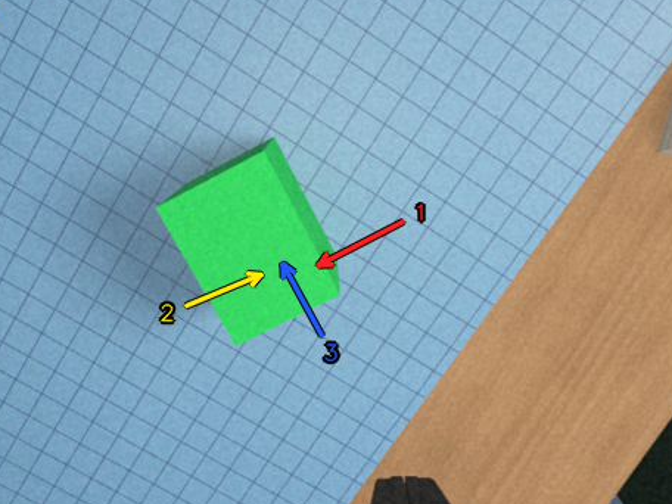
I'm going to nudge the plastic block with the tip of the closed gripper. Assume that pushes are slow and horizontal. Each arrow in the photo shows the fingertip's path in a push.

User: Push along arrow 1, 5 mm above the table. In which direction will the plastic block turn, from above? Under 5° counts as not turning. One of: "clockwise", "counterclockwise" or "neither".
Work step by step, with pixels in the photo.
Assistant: The push goes from (402, 222) to (319, 265).
In the photo, it goes mostly left.
The center of mass is at (256, 234). Projected to the push's height, it's at (260, 223).
The push's line passes below the center of mass.
Pushing left, below the center of mass, turns it clockwise.
Answer: clockwise
